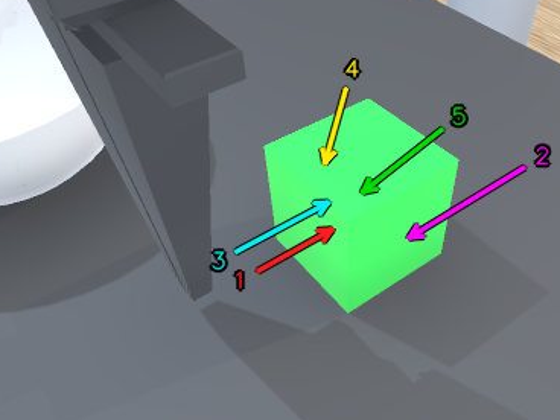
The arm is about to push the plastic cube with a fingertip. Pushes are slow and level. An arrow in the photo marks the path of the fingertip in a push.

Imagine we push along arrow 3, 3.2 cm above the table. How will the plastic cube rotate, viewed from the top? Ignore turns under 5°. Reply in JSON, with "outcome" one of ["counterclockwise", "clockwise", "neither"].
{"outcome": "neither"}
